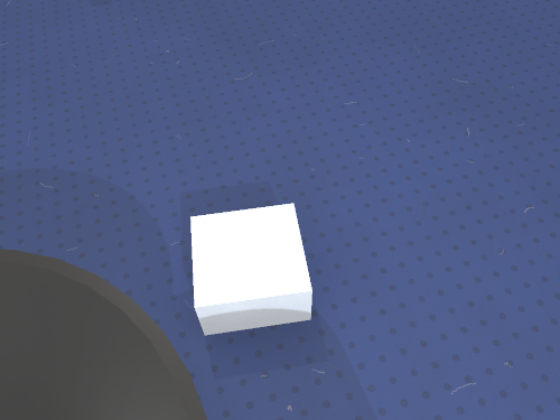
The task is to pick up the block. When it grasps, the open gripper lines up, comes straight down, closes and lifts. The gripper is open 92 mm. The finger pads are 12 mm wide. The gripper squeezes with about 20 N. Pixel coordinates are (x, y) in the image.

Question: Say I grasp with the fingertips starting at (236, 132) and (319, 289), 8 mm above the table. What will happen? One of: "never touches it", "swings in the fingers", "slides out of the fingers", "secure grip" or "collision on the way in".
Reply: collision on the way in
